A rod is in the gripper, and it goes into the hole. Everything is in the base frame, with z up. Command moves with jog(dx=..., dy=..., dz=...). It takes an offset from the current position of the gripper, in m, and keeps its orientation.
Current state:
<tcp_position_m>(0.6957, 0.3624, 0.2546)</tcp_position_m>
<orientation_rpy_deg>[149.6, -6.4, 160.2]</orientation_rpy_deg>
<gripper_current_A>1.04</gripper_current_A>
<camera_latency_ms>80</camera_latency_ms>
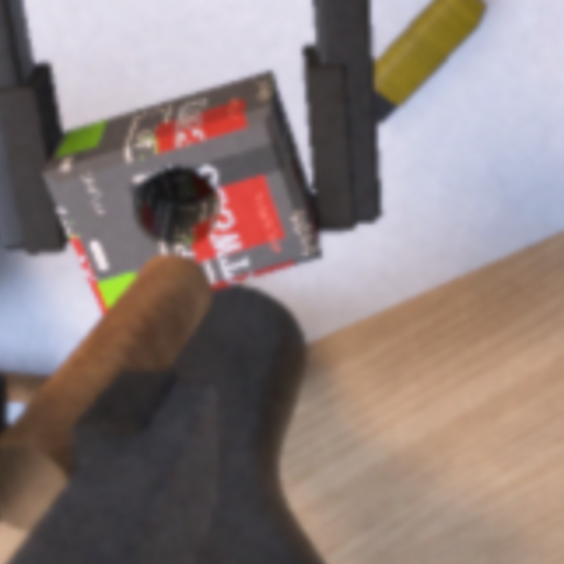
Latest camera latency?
80 ms
